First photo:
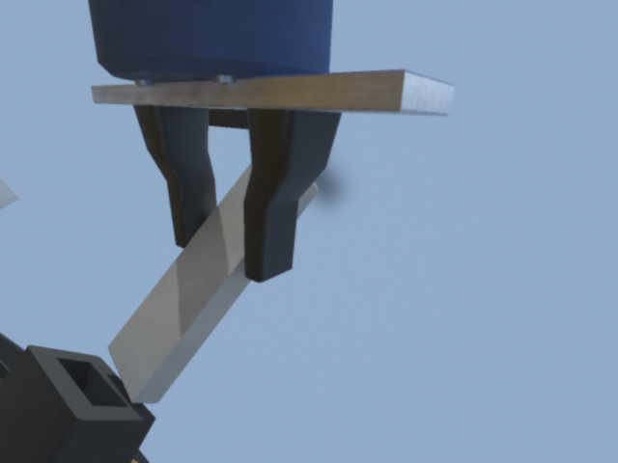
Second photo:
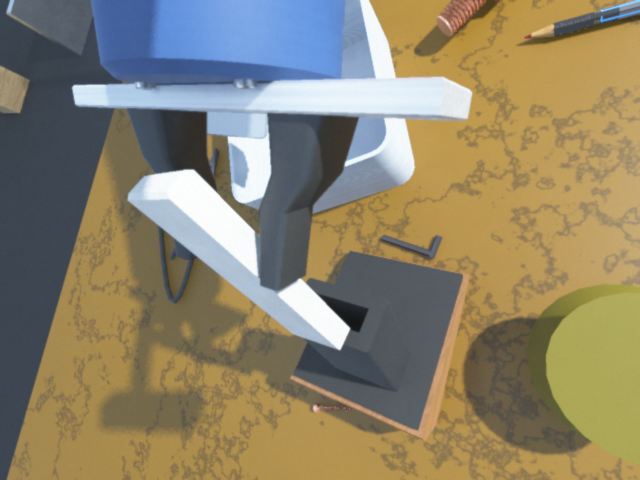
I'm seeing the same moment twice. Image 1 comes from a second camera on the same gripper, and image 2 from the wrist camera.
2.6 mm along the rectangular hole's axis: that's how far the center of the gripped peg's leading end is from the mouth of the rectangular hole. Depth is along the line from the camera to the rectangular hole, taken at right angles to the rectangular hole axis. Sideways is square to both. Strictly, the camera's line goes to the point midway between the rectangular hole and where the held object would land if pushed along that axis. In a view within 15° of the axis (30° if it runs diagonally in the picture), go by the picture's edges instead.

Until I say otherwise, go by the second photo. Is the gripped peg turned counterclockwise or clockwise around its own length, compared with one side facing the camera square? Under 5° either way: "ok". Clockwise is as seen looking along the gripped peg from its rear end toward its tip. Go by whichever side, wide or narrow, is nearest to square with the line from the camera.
Counterclockwise
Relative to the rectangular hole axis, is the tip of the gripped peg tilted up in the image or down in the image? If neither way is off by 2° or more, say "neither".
Down
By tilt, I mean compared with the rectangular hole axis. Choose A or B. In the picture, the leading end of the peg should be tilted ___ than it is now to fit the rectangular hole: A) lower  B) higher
B
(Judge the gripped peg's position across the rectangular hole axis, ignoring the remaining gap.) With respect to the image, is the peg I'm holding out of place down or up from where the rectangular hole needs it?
down
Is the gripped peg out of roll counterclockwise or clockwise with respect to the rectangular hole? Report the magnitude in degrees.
Clockwise, 1.3°
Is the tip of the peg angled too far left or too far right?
Too far right
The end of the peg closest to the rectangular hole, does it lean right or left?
It leans right.
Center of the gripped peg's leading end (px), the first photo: [129, 377]
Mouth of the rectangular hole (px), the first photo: [91, 381]
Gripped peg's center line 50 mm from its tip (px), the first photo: [228, 248]
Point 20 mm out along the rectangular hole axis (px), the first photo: [131, 317]
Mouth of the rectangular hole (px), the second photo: [335, 311]
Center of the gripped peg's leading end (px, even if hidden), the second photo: [321, 332]
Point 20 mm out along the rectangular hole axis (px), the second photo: [318, 289]
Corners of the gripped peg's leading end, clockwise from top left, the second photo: [305, 319], [347, 332], [340, 347], [298, 333]
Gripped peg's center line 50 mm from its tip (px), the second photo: [239, 259]
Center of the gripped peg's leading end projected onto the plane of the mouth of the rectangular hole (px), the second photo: [324, 335]
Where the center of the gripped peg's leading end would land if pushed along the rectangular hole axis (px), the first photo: [124, 385]
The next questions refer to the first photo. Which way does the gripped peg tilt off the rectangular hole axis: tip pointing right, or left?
Left
